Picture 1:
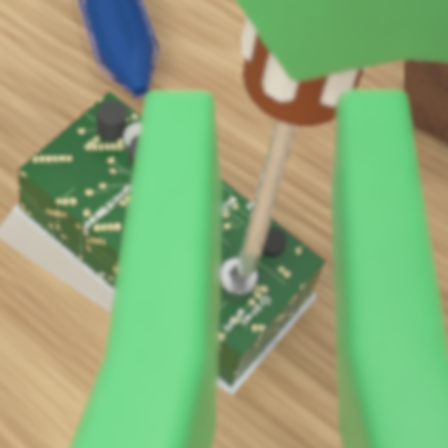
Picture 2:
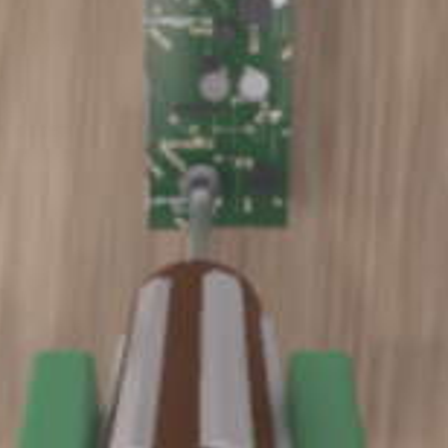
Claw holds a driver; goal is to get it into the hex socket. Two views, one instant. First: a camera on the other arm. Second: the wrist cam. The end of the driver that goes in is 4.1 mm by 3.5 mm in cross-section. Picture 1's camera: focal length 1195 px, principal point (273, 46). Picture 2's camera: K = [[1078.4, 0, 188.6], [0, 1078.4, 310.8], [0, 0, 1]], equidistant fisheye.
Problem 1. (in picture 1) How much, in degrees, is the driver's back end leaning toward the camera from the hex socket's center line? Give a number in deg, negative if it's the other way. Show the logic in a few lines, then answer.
Tip at (246, 269)
50 mm back along its center line: (281, 144)
If it were straight, that would be at (284, 140)
The difference has a component of 4.3 px toward the camera
At about 4.76 px/mm, that's 4.3 / 4.76 = 0.9 mm
Its back end leans asin(0.9 / 50) = 1° that way, so its tip points away from the camera
Answer: 1

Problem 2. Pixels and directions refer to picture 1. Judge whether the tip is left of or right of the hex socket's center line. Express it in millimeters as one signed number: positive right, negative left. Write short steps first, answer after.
Tip at (246, 269), hex socket at (239, 274)
Gap along the axis ≈ 4.2 mm
Pushed straight in, it lands at (243, 277)
Its miss has a component of 5.5 px right
Scale that way ≈ 4.72 px/mm
Offset = 5.5 / 4.72 = 1.2 mm
Answer: 1.2

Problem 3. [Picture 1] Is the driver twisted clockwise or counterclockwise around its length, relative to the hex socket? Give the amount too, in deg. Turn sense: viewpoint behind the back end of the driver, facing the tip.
Hard to tell from this view: somewhere between 16 deg clockwise and 12 deg counterclockwise. A closer look or another angle would help.
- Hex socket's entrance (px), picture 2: (200, 185)
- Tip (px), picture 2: (201, 196)
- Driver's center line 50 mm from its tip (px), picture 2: (198, 275)
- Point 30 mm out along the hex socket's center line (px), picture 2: (202, 225)
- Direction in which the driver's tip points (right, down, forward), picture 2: [0.02, -0.35, 0.94]
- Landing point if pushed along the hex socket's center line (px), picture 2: (201, 191)

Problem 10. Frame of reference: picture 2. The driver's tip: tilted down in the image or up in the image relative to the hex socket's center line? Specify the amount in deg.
0 deg
